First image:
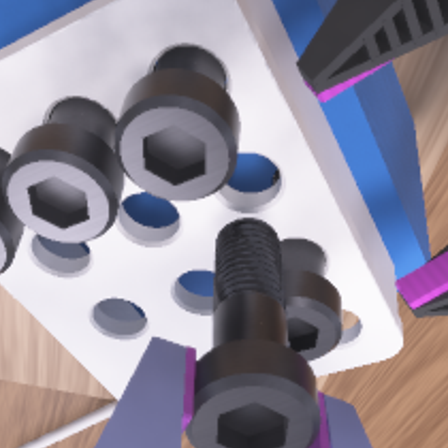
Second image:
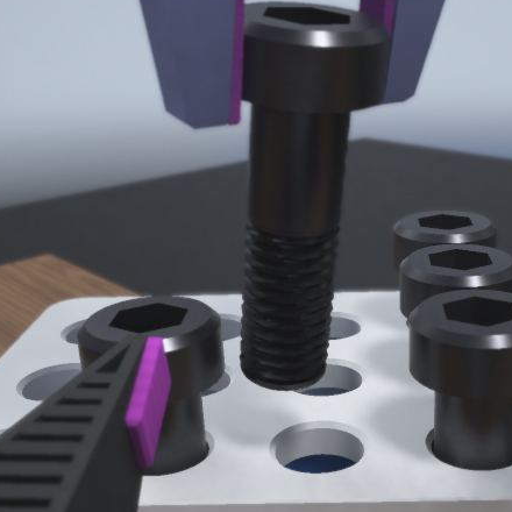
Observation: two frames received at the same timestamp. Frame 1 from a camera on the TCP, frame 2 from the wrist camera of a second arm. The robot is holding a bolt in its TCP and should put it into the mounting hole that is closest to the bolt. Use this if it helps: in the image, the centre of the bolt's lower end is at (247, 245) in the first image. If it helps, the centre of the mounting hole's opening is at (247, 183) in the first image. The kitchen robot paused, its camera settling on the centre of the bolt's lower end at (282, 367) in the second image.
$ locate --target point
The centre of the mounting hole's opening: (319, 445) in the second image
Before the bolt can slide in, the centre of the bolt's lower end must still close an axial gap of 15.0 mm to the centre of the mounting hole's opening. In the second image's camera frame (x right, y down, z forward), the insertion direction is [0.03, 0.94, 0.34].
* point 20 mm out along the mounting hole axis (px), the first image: (242, 238)
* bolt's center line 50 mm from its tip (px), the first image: (251, 386)
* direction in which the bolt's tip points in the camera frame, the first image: [0.00, -0.67, 0.74]
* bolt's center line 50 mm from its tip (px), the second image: (302, 95)
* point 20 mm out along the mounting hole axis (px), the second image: (315, 346)
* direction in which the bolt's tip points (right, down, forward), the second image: [-0.09, 0.88, 0.47]
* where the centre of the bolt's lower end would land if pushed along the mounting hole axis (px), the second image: (287, 440)
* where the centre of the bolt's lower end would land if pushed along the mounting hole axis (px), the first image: (251, 204)

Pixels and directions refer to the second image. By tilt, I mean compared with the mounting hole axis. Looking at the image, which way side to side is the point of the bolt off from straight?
Left

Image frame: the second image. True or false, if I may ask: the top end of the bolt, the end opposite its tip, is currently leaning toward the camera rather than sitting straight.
True

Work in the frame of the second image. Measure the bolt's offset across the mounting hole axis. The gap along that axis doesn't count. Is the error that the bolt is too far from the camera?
Yes

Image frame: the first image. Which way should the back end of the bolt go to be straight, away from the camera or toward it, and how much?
Away from the camera, 10 degrees.

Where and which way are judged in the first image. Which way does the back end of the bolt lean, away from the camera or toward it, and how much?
Toward the camera, 10 degrees.
